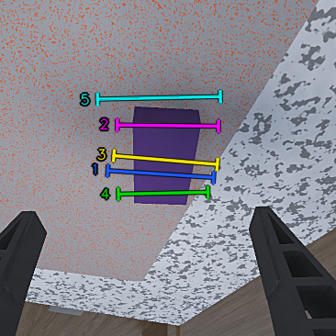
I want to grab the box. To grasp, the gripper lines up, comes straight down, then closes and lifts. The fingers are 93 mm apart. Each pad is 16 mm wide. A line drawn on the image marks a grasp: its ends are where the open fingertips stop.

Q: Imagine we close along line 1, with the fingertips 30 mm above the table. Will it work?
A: No
